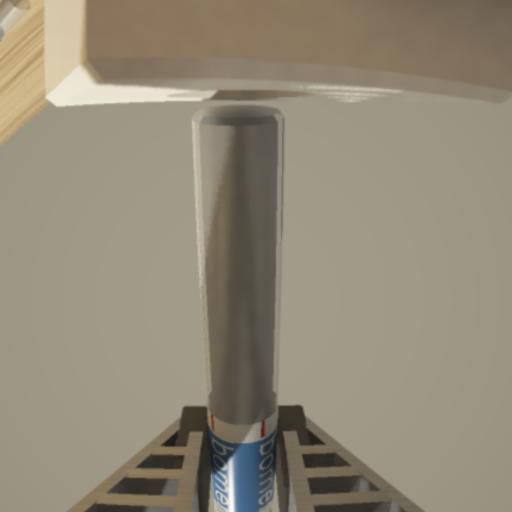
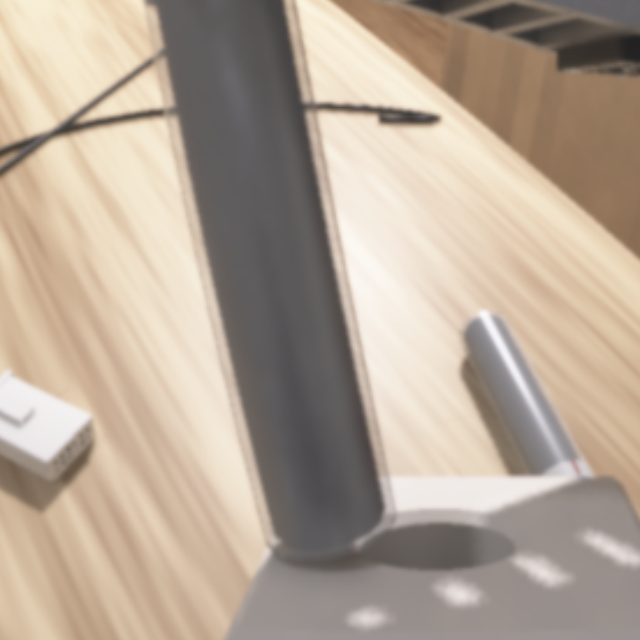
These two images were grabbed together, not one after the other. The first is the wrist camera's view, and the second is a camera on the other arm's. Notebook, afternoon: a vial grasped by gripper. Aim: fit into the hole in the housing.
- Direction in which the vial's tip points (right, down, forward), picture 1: [-0.01, -0.87, -0.49]
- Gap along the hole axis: 1.9 mm
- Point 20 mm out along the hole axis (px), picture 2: (435, 353)
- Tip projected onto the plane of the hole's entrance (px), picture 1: (238, 98)
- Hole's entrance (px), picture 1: (242, 94)
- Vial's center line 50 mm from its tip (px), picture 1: (242, 378)
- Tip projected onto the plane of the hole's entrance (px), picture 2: (333, 551)

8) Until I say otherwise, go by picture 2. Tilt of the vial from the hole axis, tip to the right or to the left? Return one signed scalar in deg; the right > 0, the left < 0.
10

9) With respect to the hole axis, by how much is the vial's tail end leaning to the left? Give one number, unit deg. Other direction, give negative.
10
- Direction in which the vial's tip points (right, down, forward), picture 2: [0.17, 0.93, 0.32]

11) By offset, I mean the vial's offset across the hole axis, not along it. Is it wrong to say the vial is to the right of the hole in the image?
Yes
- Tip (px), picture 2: (332, 533)
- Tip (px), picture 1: (238, 110)

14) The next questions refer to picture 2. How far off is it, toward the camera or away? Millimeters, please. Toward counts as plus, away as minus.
+3.5 mm

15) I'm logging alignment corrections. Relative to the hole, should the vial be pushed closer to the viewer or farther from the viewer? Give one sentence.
It should be pushed farther from the viewer.

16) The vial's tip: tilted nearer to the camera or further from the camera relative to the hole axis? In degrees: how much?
Further, 4°
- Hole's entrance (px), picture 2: (437, 536)
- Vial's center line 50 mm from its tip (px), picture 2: (227, 44)

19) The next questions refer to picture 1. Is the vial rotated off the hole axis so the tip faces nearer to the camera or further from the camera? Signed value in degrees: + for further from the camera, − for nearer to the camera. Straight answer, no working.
-11
